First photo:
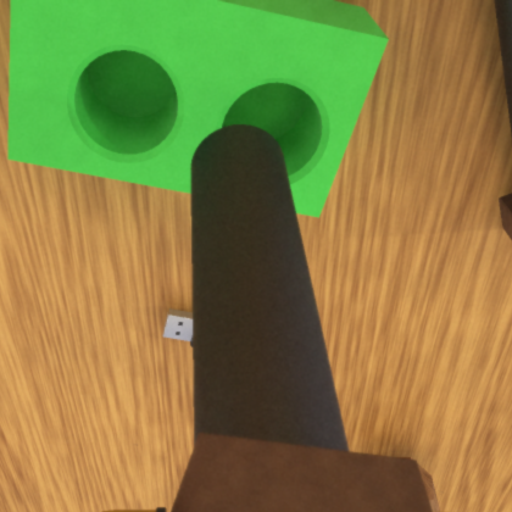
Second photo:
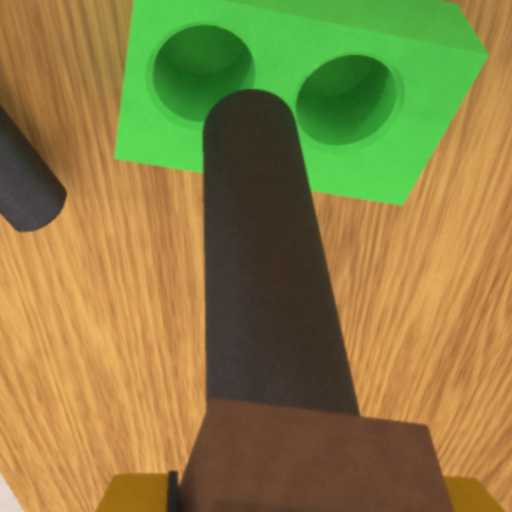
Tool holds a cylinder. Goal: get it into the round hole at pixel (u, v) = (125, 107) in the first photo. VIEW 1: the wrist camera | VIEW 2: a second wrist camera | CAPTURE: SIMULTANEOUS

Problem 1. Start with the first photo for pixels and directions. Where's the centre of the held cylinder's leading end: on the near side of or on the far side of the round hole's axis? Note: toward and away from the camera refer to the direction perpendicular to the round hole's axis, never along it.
far side
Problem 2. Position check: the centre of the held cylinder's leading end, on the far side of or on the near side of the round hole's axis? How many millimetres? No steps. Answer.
5.6 mm to the far side
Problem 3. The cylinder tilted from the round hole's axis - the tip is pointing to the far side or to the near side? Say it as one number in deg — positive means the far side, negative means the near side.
-4
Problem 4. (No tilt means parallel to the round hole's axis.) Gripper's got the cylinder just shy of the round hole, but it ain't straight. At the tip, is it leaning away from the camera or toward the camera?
Toward
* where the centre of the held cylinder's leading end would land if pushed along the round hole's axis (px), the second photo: (244, 85)
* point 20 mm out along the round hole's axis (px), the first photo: (119, 137)
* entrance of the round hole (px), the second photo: (346, 106)
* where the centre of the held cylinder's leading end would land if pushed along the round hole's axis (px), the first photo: (232, 130)
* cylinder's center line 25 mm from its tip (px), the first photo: (243, 220)
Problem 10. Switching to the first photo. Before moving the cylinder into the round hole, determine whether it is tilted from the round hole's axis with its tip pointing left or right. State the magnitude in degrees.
0°
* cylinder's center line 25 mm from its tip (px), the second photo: (255, 184)
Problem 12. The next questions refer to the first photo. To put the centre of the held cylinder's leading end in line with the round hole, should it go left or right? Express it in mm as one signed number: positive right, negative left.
-30.1
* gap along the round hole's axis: 21.9 mm
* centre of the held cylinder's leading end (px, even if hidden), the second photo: (248, 129)
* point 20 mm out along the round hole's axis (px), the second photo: (358, 146)
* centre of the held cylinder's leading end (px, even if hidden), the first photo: (236, 165)
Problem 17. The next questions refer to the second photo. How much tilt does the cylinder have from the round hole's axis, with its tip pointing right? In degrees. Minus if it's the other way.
-1
